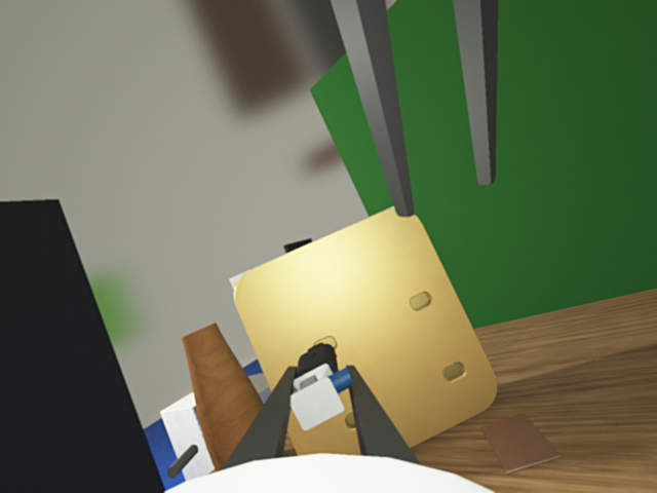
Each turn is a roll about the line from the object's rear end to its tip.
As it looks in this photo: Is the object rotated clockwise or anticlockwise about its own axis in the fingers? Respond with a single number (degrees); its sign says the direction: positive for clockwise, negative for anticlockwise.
-27
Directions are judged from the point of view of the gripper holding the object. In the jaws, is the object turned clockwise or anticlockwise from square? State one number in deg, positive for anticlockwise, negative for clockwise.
27
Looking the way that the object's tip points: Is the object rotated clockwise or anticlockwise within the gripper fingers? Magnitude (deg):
27 deg anticlockwise
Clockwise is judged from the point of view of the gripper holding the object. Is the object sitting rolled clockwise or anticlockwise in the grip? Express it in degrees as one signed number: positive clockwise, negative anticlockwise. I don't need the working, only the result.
-27
